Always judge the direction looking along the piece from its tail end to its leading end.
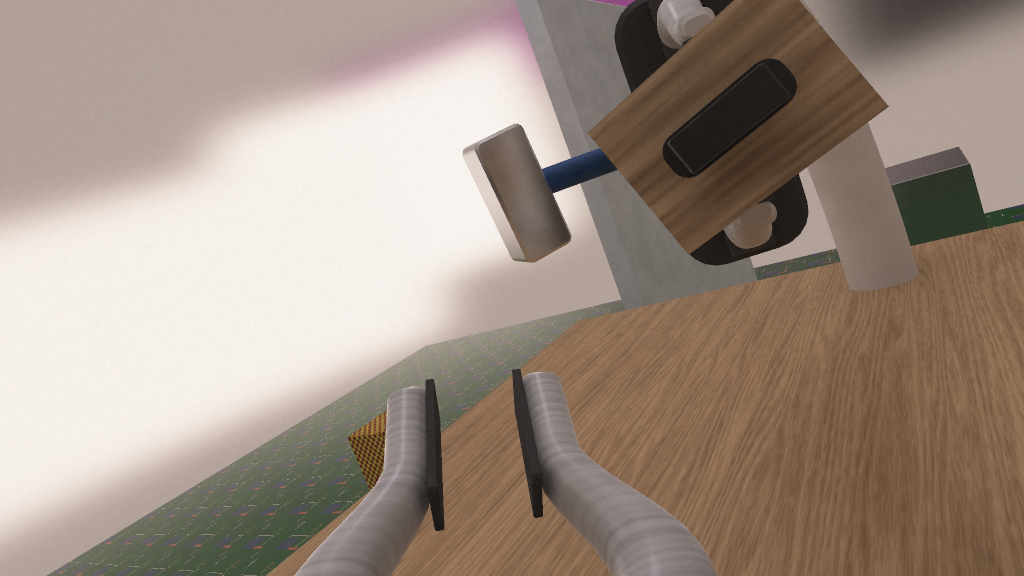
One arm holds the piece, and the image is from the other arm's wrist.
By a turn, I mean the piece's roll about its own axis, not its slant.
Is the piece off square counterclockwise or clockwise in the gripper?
Clockwise
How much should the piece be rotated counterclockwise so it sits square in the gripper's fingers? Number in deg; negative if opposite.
20
